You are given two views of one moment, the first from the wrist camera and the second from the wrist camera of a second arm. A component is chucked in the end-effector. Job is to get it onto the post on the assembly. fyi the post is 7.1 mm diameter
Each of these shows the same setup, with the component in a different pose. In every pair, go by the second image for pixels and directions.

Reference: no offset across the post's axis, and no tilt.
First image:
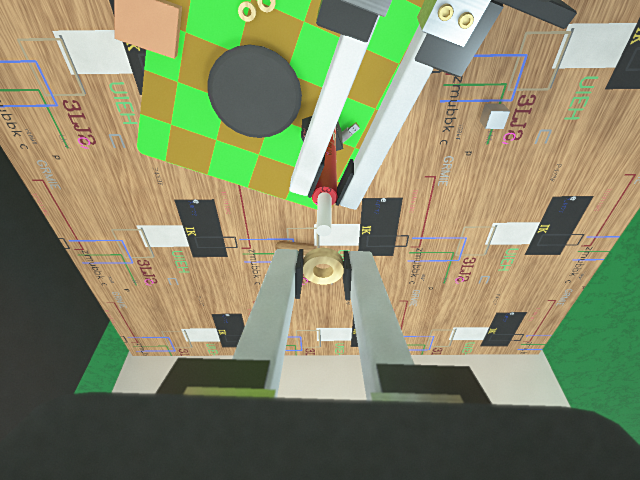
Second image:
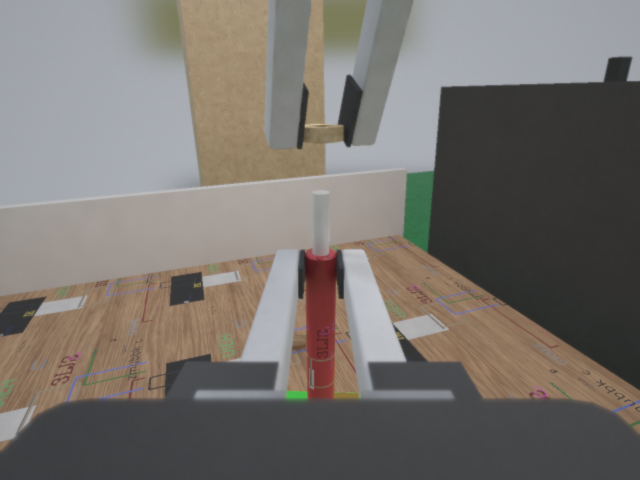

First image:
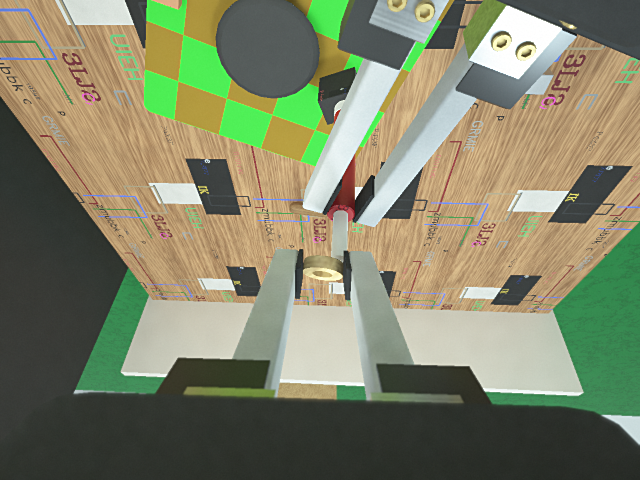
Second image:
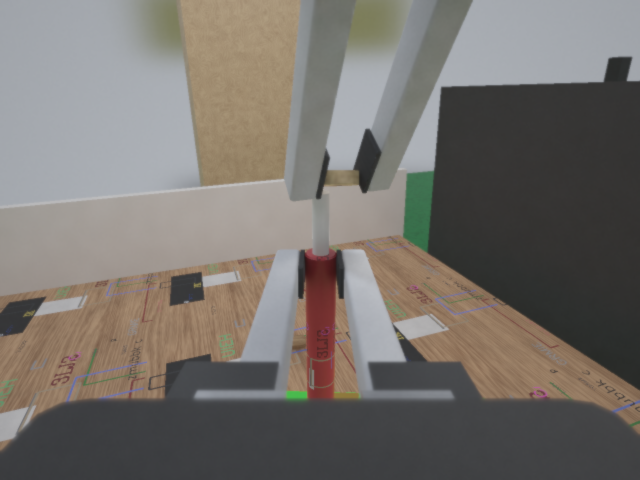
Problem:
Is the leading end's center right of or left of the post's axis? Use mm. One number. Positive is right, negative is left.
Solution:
6.5

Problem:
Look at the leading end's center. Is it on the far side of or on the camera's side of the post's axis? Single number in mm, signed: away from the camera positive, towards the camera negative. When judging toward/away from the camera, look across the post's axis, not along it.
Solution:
0.5

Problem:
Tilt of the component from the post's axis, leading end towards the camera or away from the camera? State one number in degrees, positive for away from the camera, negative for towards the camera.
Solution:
-16
